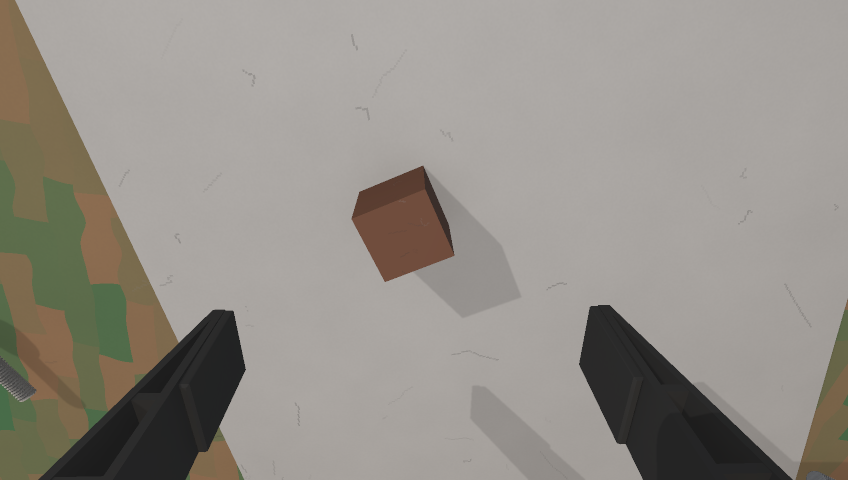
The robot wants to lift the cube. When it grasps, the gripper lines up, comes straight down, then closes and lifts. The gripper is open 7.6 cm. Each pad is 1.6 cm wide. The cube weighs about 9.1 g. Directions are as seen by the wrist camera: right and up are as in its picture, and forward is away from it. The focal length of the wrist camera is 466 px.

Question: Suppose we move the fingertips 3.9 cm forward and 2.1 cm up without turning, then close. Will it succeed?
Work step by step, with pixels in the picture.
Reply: Open fingertips: (290, 242) and (539, 240)
Their height above the table: 1.0 cm
Way in: clear.
The fingers overlap it by 1.2 cm from their tips.
Width at the pads: 2.5 cm
Once gripped, the pads press on it about 5° from head-on.
Weight: about 9.1 g
Center of mass: (404, 222), 0.7 cm horizontally from the middle of where it's gripped
The pads can hold that.
Answer: Yes.
